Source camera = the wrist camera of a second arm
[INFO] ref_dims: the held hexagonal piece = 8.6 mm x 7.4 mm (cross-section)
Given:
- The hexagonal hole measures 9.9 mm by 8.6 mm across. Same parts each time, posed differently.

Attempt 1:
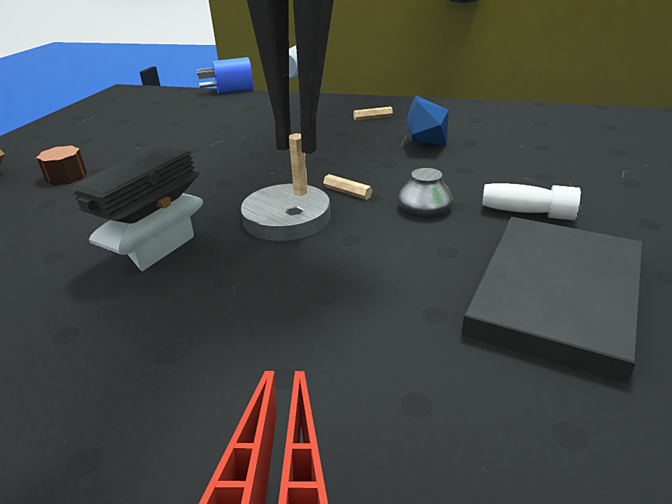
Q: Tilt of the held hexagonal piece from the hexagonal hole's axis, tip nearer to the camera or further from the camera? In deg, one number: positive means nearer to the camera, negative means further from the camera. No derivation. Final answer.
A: -3
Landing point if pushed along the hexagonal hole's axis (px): [302, 210]

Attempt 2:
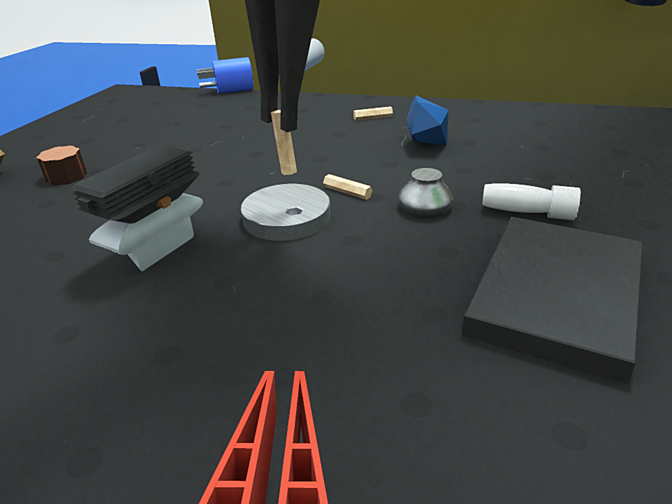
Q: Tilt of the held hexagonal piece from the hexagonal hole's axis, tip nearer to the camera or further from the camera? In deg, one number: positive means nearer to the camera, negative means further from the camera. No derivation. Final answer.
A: 8
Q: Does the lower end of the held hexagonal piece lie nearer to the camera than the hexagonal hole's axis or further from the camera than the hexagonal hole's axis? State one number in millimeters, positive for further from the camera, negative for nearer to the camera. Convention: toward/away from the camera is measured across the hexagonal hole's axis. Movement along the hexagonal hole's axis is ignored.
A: 1
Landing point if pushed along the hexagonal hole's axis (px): [293, 209]

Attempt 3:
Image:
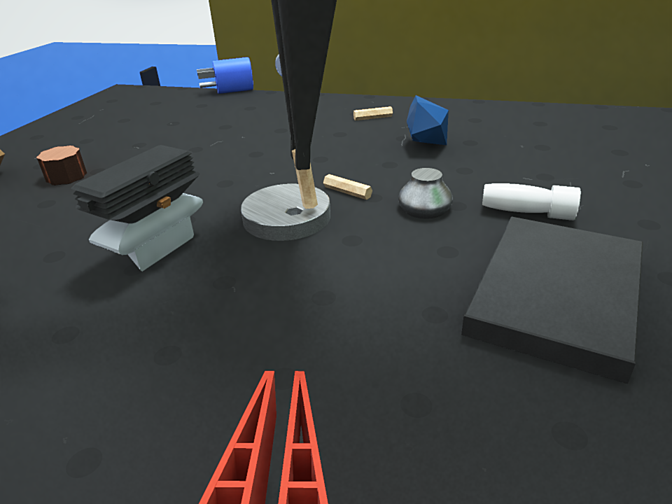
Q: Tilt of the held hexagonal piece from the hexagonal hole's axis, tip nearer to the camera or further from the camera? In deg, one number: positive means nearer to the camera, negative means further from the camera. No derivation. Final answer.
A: 3
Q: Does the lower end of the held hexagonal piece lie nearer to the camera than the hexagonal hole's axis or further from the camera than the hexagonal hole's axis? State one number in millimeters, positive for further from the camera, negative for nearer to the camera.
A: -1
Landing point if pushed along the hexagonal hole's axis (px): [310, 210]

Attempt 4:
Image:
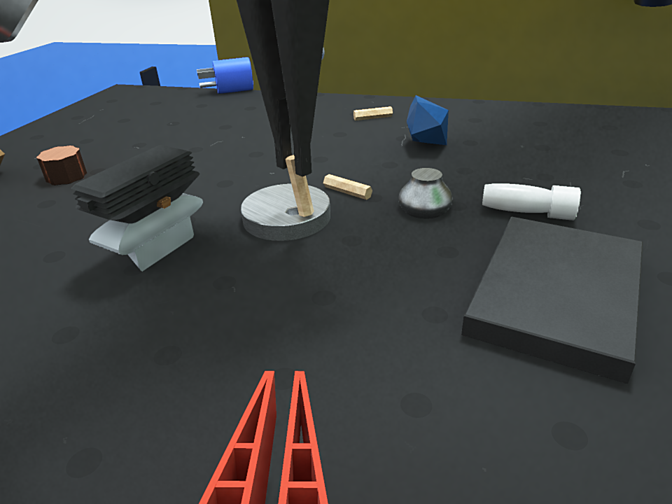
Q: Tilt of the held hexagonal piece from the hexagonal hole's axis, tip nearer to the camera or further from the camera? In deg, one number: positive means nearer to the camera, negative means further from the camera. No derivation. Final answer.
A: 6
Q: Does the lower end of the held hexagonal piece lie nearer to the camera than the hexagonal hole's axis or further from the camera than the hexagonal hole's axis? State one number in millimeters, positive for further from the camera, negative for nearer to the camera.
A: -6
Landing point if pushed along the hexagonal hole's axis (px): [306, 214]
